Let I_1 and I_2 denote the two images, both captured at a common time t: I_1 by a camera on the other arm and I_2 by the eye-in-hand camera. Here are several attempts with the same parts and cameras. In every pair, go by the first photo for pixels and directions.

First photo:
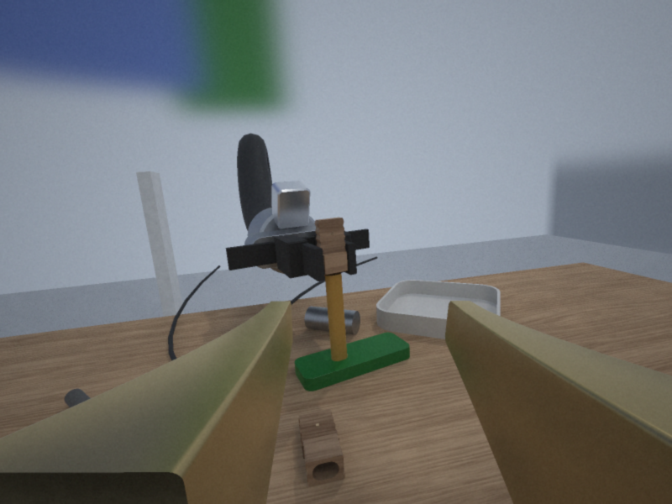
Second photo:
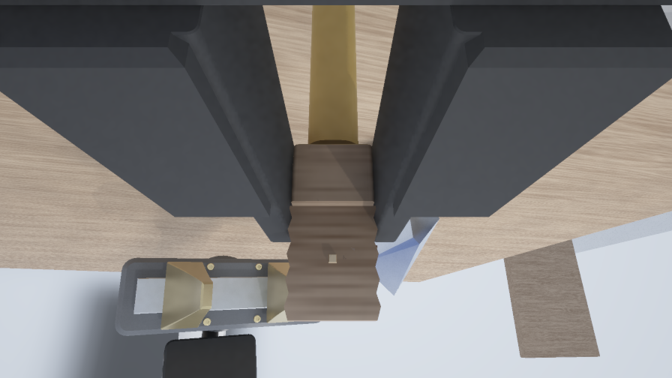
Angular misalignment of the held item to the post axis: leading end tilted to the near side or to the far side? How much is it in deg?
0°
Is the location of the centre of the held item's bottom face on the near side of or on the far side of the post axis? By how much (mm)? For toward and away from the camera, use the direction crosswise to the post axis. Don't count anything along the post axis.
0.0 mm
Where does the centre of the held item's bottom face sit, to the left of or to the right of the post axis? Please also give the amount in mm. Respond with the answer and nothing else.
0.0 mm
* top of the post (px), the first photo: (333, 273)

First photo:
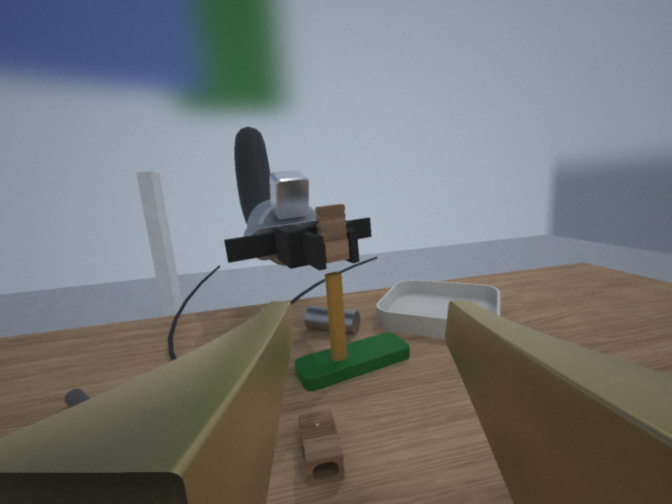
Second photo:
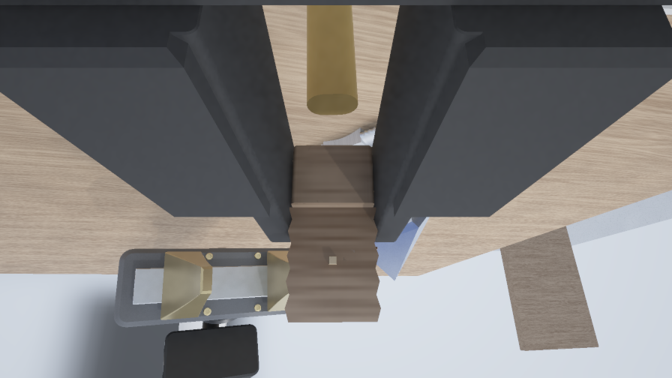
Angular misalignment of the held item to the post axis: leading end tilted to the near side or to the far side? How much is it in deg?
far side, 2°
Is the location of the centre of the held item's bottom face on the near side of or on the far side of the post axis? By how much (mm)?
near side, 4.5 mm
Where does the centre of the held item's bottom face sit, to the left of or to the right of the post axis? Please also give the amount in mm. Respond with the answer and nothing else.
right, 1.6 mm
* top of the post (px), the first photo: (333, 273)

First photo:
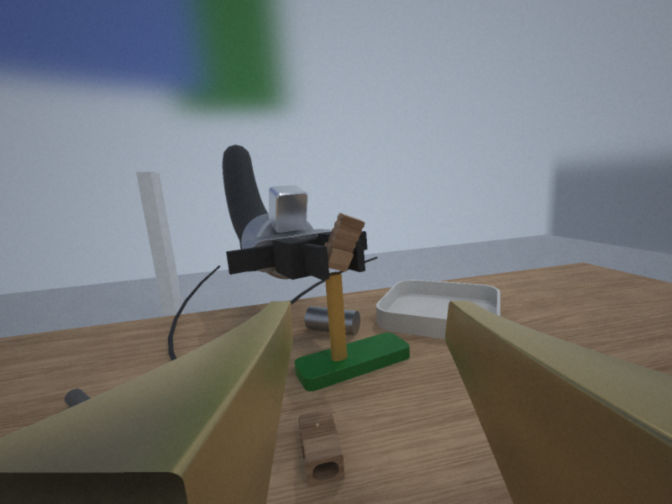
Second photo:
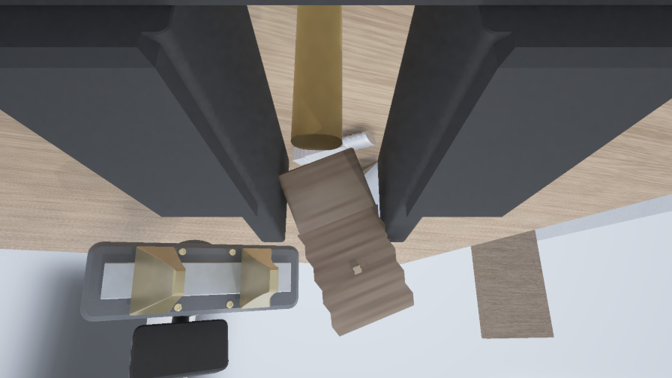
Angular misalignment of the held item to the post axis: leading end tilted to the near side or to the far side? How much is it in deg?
far side, 3°
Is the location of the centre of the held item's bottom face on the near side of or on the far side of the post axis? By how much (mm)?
0.0 mm
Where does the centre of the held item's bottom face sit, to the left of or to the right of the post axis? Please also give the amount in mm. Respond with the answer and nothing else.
left, 0.1 mm
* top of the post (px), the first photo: (333, 273)

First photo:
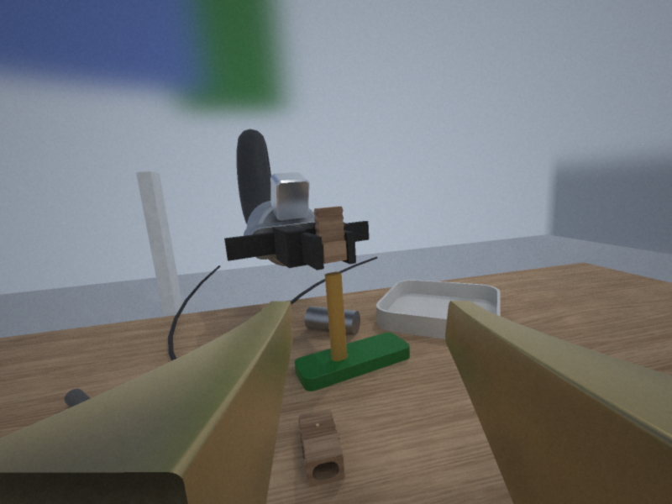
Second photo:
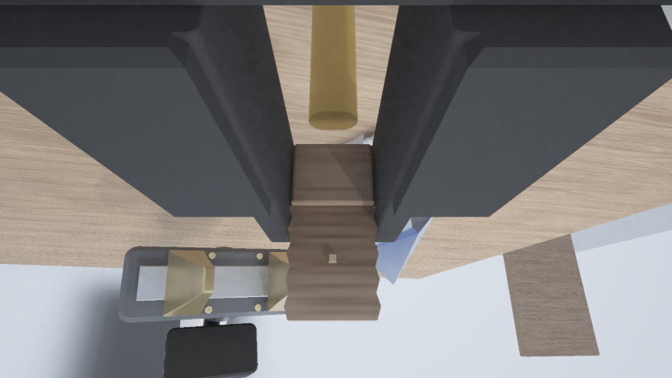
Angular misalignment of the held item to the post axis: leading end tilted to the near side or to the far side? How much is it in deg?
0°
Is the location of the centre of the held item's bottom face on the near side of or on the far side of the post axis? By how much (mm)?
0.0 mm
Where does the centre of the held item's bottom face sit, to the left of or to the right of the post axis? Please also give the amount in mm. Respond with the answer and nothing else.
0.0 mm
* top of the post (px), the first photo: (333, 273)

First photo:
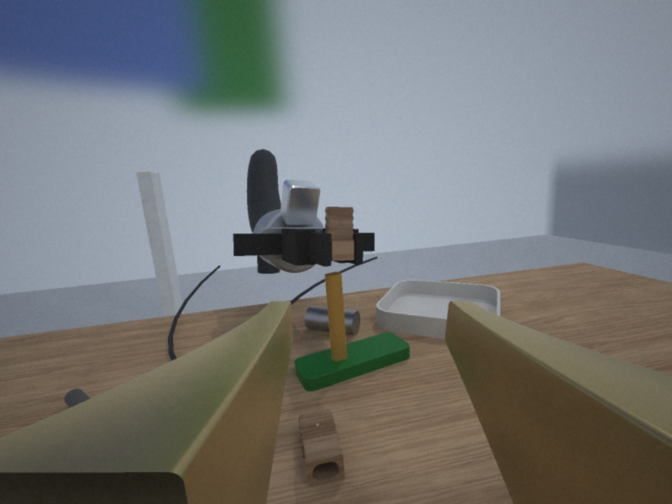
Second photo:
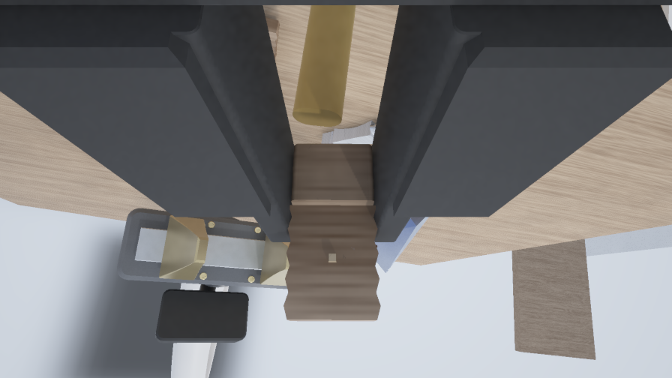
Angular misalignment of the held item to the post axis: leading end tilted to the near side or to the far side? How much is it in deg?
near side, 6°
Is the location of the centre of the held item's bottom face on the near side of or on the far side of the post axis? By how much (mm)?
far side, 1.4 mm
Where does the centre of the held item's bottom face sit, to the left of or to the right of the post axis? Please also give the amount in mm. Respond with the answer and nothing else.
right, 5.0 mm
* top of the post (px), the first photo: (333, 273)

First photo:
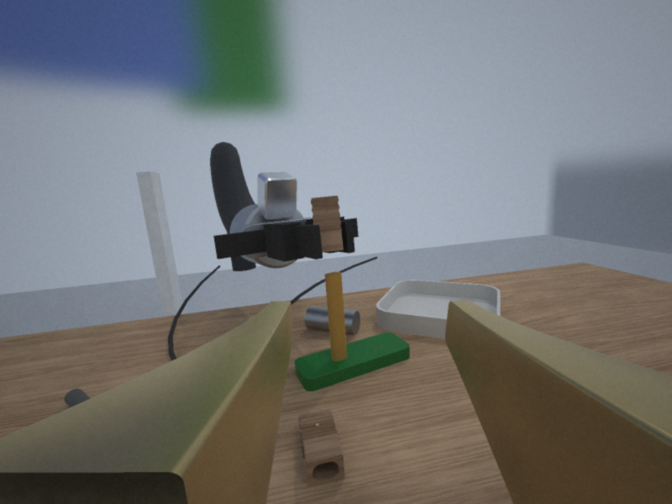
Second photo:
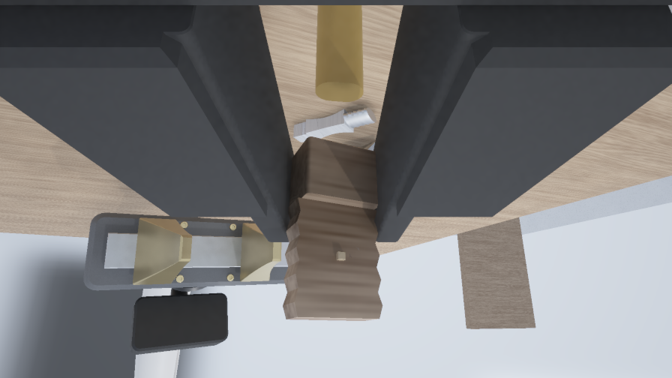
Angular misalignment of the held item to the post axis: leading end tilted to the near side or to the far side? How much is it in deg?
near side, 5°
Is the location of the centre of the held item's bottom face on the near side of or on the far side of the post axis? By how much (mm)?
near side, 1.6 mm
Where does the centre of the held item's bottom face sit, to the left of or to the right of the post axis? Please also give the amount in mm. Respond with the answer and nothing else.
left, 1.1 mm
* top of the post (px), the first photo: (333, 273)
